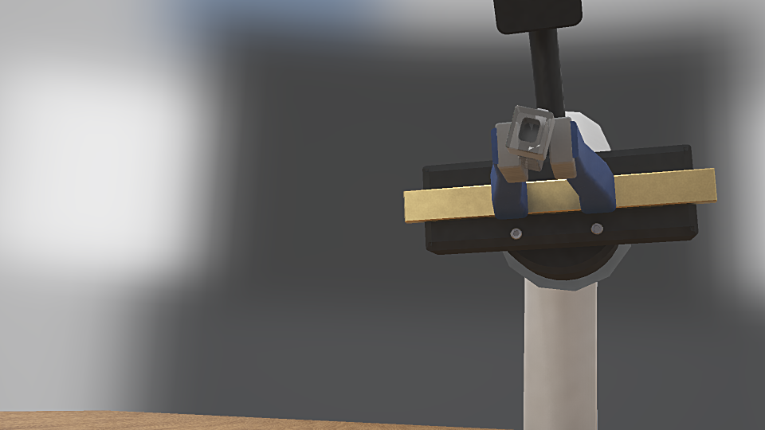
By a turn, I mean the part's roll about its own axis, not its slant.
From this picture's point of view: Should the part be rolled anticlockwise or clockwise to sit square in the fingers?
Anticlockwise
